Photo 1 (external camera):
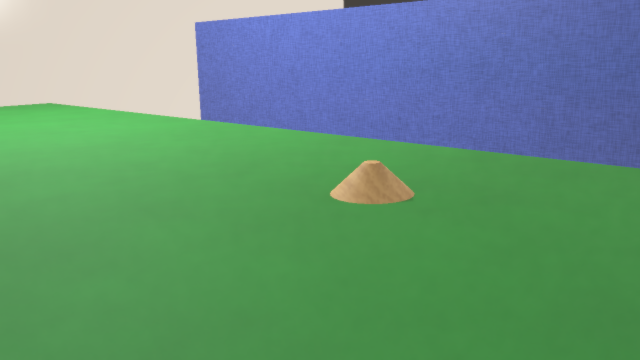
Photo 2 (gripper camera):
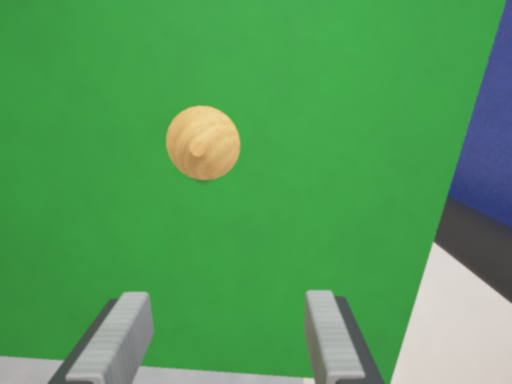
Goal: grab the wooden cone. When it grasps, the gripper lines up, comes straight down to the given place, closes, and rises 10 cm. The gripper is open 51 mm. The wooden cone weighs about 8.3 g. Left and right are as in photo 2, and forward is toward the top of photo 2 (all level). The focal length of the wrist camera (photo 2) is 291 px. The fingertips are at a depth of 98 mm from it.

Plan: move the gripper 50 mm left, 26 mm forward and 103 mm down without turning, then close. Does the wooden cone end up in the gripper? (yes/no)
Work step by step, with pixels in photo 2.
Open fingertips: [123, 169] and [202, 168]
Their height above the table: 8 mm
Way in: a finger hits the wooden cone at [201, 158].
Answer: no

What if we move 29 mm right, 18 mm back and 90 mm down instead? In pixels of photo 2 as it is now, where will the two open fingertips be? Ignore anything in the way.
[247, 240] and [326, 239]

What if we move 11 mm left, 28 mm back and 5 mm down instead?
[134, 366] and [269, 365]

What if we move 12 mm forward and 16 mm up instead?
[127, 316] and [316, 314]

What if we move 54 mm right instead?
[311, 313] and [464, 311]
